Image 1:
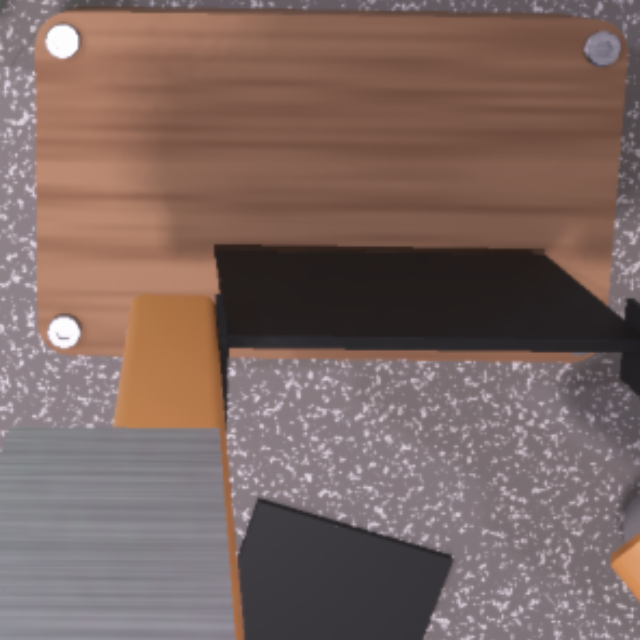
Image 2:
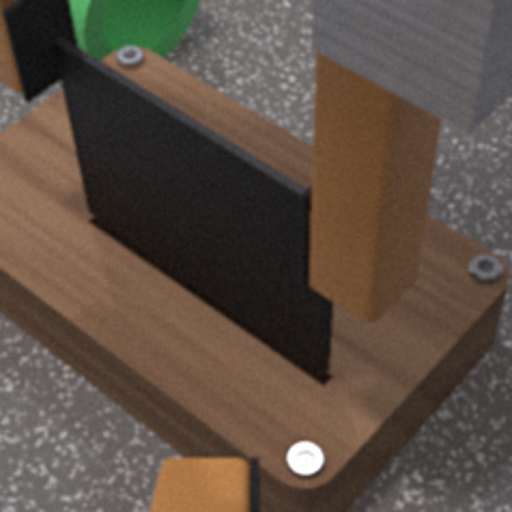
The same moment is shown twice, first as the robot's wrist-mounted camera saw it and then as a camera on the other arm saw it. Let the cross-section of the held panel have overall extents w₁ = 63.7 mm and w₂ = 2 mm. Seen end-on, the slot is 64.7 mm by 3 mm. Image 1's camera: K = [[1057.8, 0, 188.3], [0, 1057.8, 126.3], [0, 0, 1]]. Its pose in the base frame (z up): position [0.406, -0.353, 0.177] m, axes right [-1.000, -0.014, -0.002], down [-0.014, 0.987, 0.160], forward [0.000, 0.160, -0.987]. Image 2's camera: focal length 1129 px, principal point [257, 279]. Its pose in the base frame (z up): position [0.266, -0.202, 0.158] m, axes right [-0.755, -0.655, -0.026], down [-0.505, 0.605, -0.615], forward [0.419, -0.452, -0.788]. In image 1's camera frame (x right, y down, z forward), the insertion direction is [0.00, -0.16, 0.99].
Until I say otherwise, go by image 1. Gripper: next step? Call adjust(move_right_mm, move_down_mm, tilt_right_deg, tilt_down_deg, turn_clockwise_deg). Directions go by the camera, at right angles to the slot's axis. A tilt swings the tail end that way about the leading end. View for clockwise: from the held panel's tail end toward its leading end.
adjust(0.1, 0.0, 0, 0, 0)
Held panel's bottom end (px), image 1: [380, 257]
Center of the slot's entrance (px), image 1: [378, 253]
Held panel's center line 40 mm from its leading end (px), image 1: [427, 329]
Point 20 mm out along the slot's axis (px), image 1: [398, 285]
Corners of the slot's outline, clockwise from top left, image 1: [213, 244], [544, 248], [543, 263], [213, 258]
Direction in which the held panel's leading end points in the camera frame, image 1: [0.00, -0.16, 0.99]
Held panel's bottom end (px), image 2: [202, 286]
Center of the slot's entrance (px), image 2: [203, 294]
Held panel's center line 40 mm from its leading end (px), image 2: [188, 146]
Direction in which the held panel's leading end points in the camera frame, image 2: [0.02, 0.61, 0.79]
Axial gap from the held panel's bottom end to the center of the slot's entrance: 0.24 cm
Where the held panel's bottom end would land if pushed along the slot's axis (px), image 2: [203, 294]
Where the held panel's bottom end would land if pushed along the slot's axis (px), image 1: [378, 253]
